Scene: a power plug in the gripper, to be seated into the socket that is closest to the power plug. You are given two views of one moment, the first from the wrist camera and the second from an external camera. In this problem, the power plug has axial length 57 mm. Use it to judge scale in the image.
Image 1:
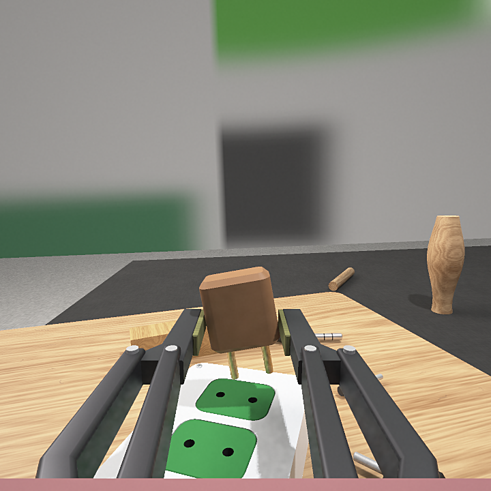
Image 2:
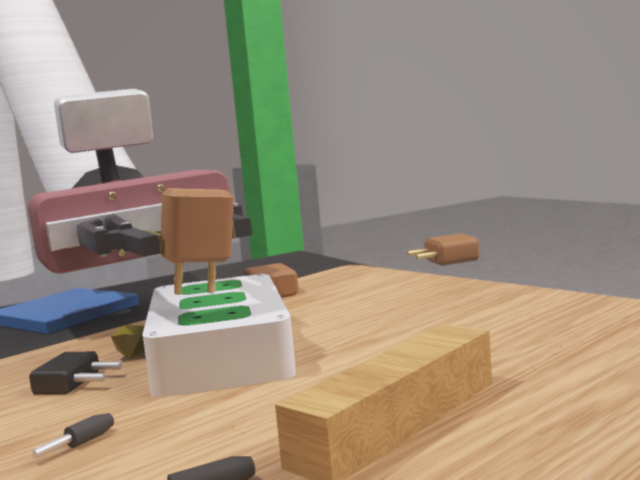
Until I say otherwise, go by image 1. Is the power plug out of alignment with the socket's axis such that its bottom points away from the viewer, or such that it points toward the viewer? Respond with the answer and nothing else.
toward
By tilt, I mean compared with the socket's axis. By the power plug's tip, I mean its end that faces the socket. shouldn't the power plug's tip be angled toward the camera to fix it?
no
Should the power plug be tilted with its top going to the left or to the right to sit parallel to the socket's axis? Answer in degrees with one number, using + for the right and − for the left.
8
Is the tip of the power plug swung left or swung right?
It's swung right.
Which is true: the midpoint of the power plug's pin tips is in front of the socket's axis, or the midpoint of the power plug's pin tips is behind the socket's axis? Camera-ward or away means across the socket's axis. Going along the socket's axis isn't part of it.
in front
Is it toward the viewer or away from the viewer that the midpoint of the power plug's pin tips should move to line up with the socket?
away
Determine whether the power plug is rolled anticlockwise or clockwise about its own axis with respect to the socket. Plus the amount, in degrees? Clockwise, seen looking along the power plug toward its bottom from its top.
anticlockwise, 18°
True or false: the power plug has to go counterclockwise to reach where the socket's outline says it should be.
False.
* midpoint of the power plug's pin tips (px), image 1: x=252, y=375
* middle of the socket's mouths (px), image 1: x=236, y=397
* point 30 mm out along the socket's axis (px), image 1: x=234, y=346
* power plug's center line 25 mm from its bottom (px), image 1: x=244, y=331
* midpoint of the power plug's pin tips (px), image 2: x=194, y=293
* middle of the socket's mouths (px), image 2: x=214, y=315
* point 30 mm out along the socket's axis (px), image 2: x=208, y=262
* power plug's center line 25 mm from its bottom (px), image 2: x=196, y=248
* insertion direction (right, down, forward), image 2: [0.09, 0.98, 0.15]
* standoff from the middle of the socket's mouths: 14 mm
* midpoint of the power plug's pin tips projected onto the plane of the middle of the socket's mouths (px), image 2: x=197, y=318
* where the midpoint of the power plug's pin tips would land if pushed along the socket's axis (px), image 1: x=253, y=398
